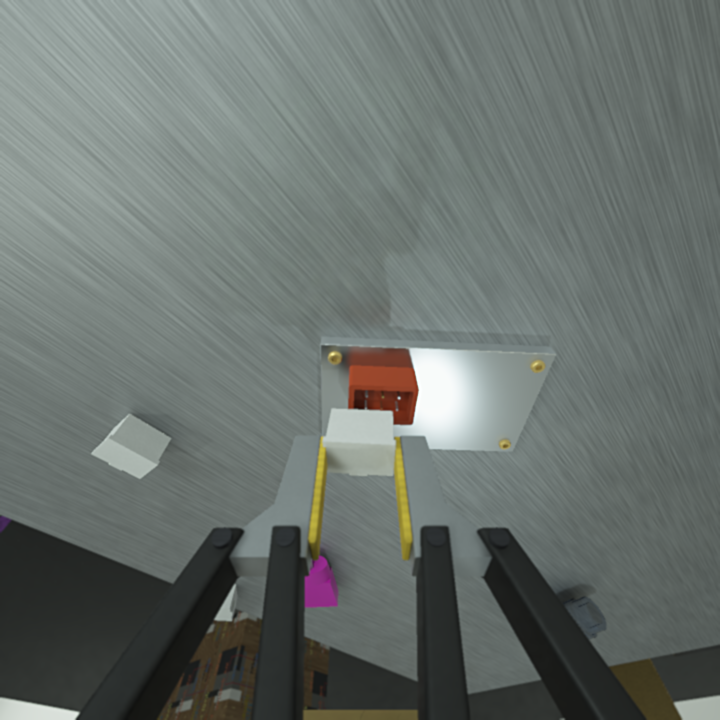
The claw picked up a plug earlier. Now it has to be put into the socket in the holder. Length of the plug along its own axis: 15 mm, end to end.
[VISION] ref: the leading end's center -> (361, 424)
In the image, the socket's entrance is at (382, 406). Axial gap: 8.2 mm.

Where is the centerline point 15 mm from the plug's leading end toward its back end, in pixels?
(359, 458)

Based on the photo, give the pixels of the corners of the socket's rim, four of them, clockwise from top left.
(354, 389), (413, 391), (408, 421), (352, 419)

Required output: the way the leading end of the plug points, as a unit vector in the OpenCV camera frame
[0.07, -0.57, 0.82]

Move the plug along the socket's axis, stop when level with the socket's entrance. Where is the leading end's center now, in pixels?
(361, 408)

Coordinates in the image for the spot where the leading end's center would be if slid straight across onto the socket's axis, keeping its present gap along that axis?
(383, 421)

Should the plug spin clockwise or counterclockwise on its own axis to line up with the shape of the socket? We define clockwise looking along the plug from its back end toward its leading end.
clockwise

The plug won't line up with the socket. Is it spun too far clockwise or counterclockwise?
It's spun 3° too far counterclockwise.

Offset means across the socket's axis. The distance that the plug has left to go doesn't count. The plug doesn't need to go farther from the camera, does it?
No, it doesn't.

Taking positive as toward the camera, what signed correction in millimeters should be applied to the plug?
+0.9 mm

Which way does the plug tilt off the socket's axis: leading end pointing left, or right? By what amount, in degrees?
right, 4 degrees

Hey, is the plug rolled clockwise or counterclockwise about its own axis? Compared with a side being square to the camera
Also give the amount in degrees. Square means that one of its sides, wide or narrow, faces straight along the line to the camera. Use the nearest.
counterclockwise, 3 degrees
